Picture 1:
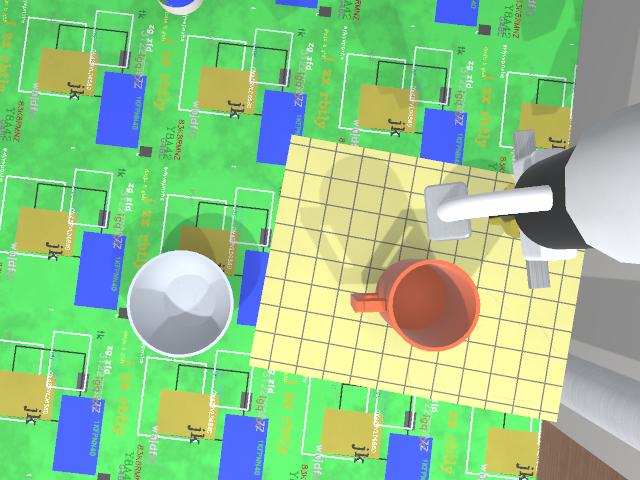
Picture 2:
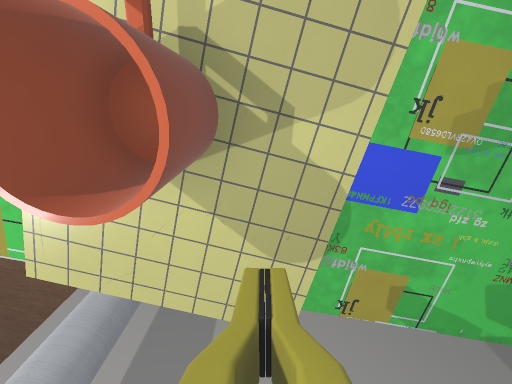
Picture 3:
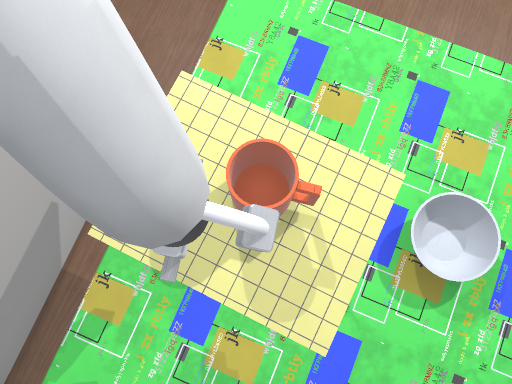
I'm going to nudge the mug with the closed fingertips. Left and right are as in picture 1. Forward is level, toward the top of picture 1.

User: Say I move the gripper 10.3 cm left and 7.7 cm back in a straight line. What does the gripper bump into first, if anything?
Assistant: Nothing
